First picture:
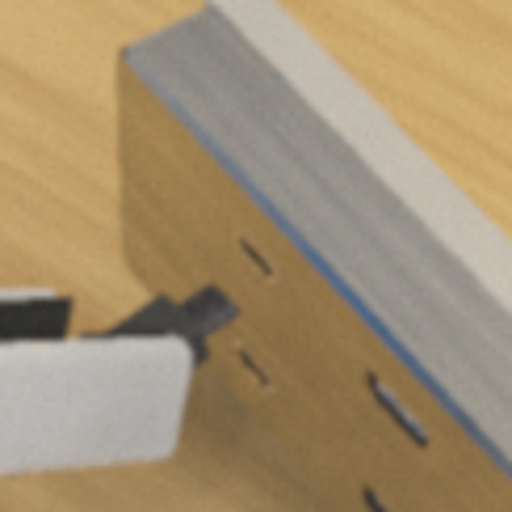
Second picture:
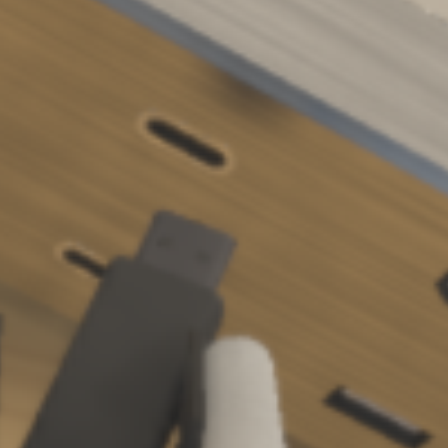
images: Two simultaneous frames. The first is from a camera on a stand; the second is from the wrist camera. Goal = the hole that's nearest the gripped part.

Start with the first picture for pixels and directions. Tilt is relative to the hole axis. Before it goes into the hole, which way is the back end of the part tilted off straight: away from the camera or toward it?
The back end is tilted 8.4° away from the camera.

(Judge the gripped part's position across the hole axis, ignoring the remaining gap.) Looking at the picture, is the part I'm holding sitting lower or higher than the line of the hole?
lower

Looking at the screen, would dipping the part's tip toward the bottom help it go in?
Yes

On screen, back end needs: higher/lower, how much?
Higher, 6.2°

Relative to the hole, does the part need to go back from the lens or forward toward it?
Back from the lens, 2.5 mm.
